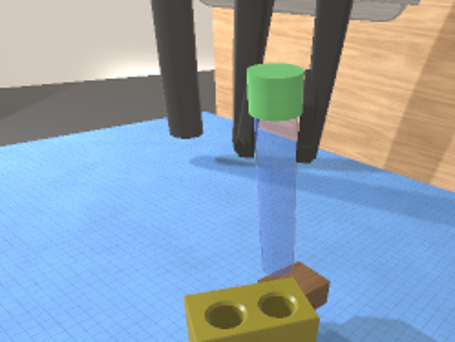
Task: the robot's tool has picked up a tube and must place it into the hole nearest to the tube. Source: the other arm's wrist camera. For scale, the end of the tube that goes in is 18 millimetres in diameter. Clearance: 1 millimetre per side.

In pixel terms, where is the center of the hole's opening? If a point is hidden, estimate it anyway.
(278, 304)
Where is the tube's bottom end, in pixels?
(277, 266)
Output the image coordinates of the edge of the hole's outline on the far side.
(278, 293)
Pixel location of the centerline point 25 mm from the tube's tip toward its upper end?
(277, 228)
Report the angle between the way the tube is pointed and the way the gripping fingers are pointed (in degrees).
62.0°
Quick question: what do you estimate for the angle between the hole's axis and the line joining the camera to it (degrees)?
49.9°
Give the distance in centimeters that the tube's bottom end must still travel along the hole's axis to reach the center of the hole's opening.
2.49 cm
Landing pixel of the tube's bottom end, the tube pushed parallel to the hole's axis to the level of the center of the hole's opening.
(275, 301)
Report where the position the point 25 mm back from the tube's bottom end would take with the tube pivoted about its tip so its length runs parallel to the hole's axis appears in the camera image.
(280, 226)
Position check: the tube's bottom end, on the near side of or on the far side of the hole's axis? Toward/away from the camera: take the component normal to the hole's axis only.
far side
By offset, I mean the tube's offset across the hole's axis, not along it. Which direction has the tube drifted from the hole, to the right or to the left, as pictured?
It has drifted to the left.
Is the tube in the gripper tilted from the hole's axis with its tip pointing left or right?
right
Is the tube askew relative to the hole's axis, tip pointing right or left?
right
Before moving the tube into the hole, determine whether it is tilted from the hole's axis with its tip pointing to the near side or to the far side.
far side
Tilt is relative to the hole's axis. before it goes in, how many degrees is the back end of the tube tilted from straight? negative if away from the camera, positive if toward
+5.9°
